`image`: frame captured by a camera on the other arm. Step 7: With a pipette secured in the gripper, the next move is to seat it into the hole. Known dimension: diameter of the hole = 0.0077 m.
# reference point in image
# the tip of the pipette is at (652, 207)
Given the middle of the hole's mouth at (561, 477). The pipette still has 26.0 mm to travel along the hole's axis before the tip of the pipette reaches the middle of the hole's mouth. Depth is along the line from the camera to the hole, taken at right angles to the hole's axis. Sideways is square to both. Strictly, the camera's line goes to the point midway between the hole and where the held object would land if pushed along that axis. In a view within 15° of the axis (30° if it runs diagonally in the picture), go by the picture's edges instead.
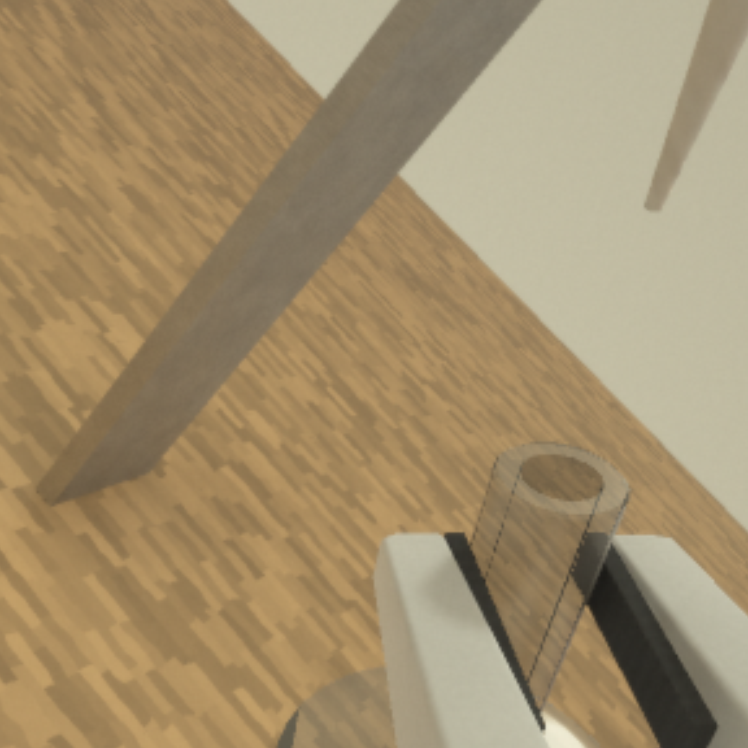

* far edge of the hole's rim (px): (568, 456)
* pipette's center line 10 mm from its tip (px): (705, 78)
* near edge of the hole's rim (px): (554, 498)
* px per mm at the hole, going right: 11.2
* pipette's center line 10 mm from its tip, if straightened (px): (699, 72)
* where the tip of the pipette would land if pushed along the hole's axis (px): (558, 476)
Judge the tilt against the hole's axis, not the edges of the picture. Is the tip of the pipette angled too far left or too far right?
Too far left
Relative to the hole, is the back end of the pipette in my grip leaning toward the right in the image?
Yes
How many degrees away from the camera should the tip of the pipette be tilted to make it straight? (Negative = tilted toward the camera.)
-6°
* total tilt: 6 deg
